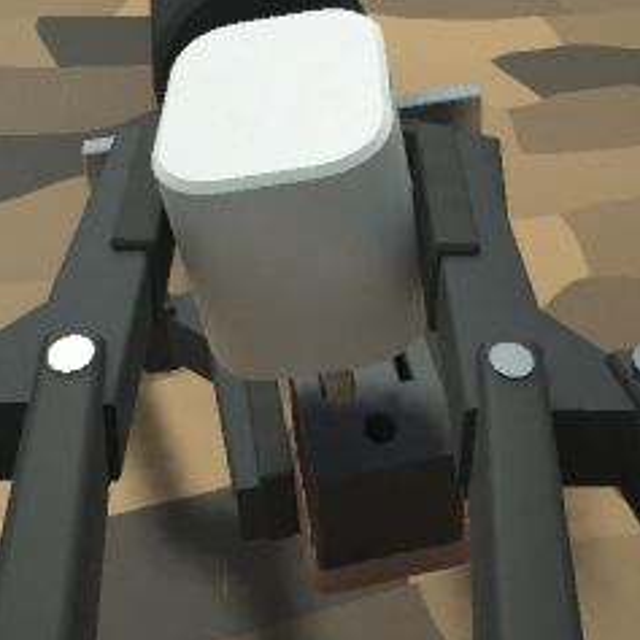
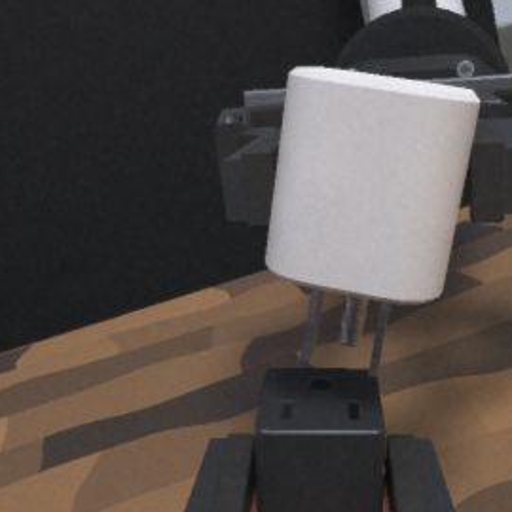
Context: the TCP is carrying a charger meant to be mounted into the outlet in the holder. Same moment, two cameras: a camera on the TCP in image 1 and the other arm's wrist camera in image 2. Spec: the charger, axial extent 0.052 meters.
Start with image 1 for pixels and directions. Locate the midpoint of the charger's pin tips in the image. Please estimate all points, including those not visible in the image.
[340, 358]
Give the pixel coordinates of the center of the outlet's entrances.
[371, 395]
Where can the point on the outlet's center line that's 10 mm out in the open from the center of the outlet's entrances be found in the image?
[369, 349]
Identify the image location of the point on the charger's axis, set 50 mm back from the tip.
[276, 99]
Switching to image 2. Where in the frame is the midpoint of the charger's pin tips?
[344, 353]
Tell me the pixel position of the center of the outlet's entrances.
[320, 396]
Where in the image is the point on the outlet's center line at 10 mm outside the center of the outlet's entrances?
[320, 350]
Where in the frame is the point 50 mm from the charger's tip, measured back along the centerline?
[387, 92]
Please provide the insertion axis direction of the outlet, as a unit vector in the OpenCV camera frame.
[0.00, 0.96, 0.29]
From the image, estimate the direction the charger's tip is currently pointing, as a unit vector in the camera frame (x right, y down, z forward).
[-0.14, 0.95, 0.28]
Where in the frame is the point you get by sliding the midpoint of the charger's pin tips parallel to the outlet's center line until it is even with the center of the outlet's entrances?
[344, 396]
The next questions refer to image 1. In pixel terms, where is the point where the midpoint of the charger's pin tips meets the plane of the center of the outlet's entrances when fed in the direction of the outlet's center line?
[342, 401]
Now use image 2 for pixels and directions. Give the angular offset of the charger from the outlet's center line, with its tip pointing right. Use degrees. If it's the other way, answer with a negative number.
-8
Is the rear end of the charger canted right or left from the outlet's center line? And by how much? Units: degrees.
right, 8°
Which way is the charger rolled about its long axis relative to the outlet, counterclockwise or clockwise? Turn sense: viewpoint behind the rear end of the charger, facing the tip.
clockwise
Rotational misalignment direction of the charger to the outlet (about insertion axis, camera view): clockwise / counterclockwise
clockwise
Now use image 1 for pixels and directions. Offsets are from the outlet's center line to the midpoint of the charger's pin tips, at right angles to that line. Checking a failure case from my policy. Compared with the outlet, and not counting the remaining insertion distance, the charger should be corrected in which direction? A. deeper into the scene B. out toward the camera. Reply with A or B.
A
